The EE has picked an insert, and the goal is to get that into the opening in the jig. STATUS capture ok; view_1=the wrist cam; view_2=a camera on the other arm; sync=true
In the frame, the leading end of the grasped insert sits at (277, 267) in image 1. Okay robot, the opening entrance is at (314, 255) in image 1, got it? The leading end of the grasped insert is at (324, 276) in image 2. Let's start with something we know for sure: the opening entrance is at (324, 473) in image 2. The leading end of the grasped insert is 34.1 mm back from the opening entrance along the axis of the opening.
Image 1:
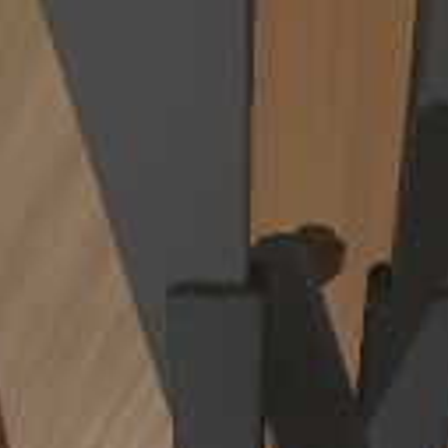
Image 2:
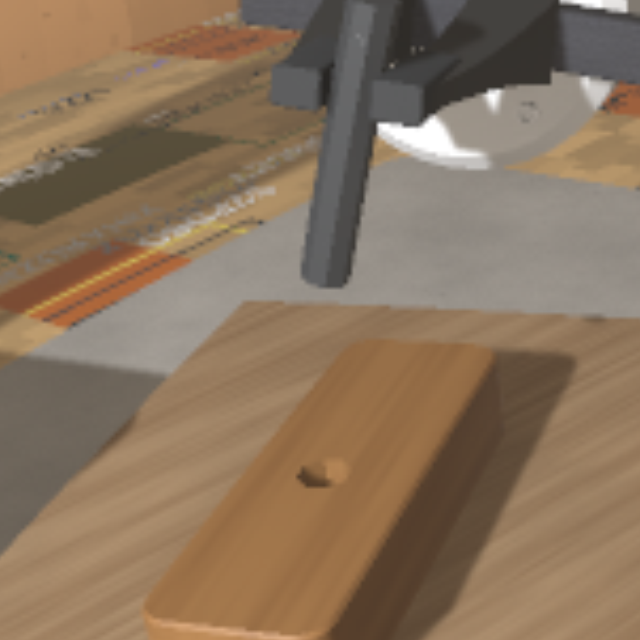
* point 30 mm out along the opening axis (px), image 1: (279, 338)
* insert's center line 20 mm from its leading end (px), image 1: (293, 336)
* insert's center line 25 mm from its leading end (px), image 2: (346, 150)
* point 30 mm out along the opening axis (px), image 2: (301, 325)
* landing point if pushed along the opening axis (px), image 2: (348, 441)
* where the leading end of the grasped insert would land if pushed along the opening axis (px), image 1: (319, 178)
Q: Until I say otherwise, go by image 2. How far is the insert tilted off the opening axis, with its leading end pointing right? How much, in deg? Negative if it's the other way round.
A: -15
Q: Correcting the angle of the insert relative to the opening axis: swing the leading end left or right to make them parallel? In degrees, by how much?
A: 15° right
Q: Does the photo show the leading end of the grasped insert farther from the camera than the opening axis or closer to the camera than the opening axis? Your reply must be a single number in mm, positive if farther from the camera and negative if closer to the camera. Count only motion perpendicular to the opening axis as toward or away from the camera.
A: +10.5
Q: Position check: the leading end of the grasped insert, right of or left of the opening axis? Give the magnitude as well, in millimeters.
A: 5.4 mm right
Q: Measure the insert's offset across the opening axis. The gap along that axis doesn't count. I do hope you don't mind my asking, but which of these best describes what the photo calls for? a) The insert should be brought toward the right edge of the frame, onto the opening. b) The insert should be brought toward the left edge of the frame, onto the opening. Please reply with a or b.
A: b
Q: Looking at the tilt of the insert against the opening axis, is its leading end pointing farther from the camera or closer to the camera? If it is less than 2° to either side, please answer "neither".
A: farther
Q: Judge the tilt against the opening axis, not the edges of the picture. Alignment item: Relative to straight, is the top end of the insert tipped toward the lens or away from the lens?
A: The top end is tipped 7° toward the lens.
